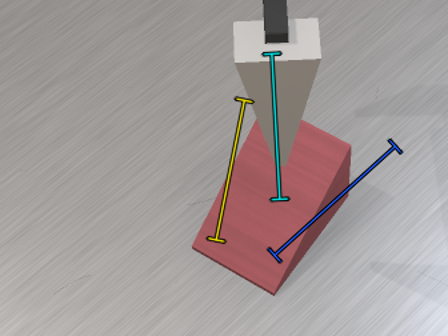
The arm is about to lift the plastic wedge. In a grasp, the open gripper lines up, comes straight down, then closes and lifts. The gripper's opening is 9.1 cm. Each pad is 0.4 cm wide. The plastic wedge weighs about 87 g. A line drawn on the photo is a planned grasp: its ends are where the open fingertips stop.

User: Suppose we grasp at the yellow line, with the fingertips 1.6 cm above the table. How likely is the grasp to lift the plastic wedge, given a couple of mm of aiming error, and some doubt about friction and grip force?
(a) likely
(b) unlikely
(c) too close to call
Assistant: b
